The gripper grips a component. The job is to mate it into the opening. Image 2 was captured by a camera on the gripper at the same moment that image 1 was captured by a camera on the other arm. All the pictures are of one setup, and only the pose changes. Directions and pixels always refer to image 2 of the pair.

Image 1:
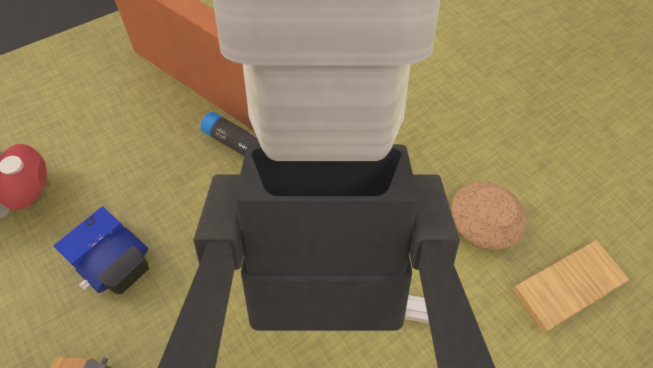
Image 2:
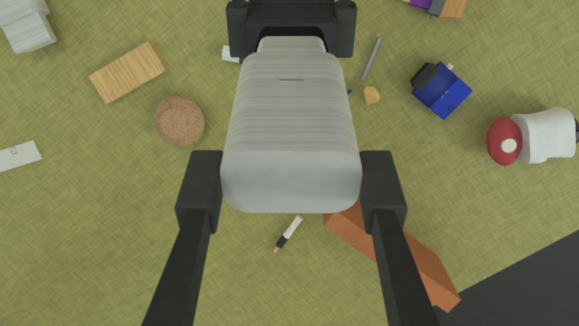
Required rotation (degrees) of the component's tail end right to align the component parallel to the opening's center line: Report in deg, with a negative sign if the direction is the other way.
0
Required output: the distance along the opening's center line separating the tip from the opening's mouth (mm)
8.9

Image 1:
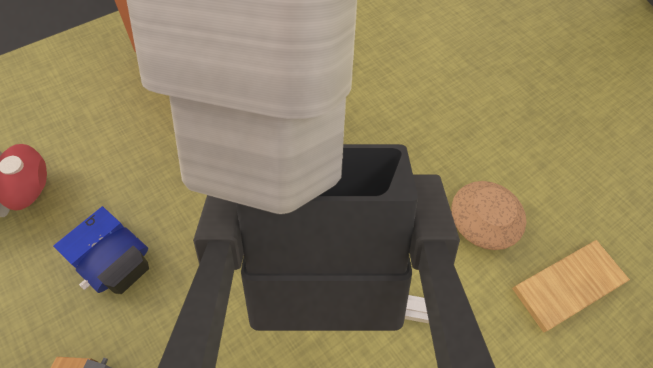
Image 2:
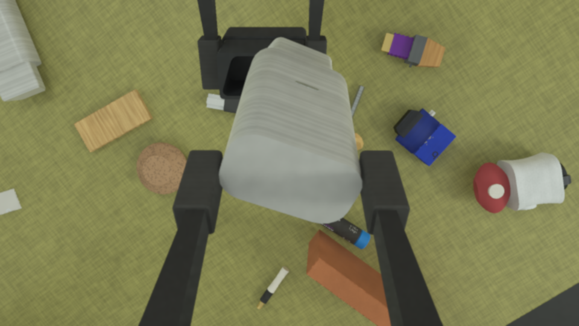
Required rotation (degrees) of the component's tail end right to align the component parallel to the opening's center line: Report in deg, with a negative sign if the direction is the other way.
2
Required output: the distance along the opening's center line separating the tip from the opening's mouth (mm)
2.0

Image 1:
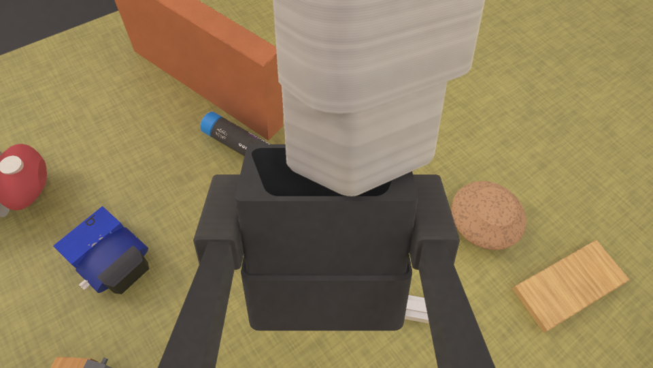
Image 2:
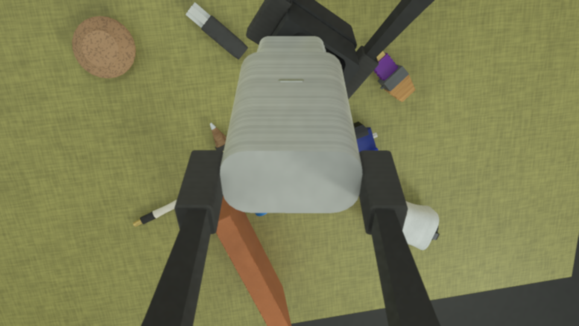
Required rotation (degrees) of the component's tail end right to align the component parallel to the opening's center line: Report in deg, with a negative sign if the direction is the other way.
0
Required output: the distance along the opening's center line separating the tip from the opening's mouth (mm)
2.2

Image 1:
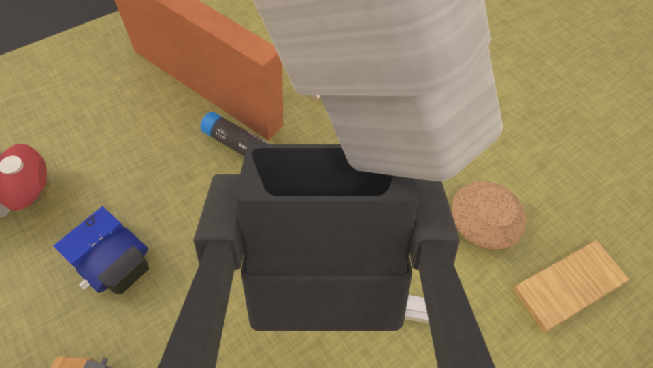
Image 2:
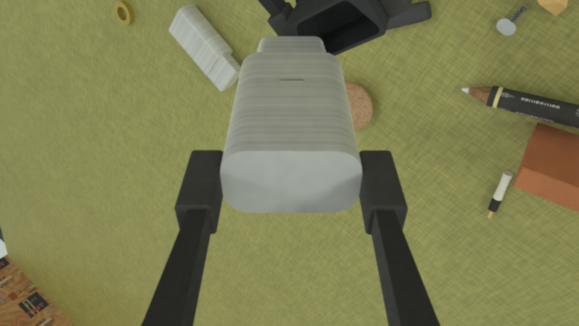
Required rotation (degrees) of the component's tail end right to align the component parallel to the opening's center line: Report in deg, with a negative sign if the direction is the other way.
-12
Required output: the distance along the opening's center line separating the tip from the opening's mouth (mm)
5.8

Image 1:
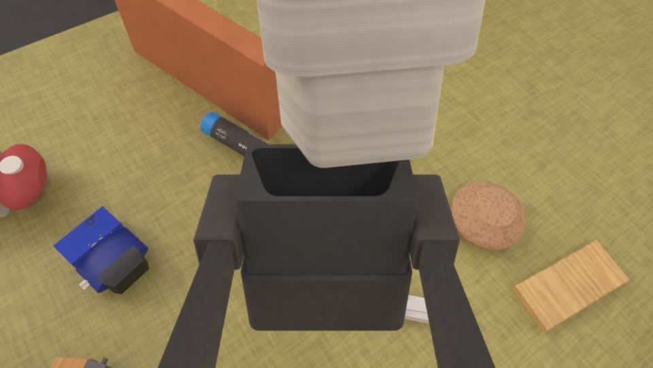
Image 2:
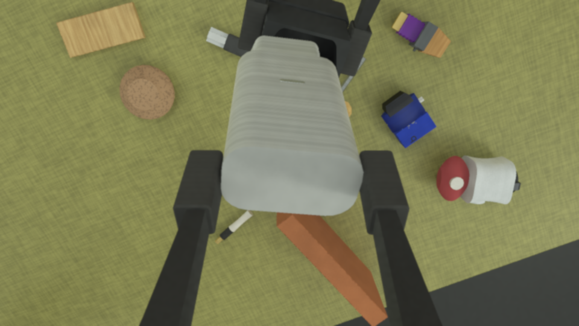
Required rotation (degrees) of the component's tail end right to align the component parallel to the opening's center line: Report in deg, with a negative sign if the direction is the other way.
-2
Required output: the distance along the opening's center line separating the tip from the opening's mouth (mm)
8.7
